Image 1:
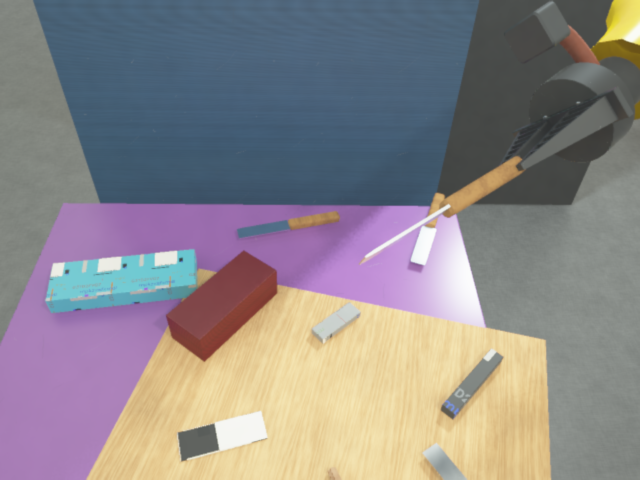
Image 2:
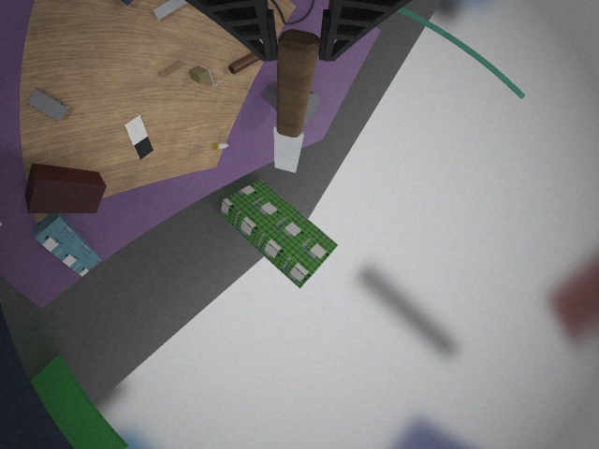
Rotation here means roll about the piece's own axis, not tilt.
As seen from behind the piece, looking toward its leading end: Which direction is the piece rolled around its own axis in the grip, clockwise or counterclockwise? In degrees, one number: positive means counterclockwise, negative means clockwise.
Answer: -15
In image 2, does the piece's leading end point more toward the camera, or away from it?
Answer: away
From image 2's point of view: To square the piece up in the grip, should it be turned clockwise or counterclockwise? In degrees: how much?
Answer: counterclockwise, 15°
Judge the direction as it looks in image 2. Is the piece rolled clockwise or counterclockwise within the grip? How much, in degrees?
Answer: clockwise, 15°
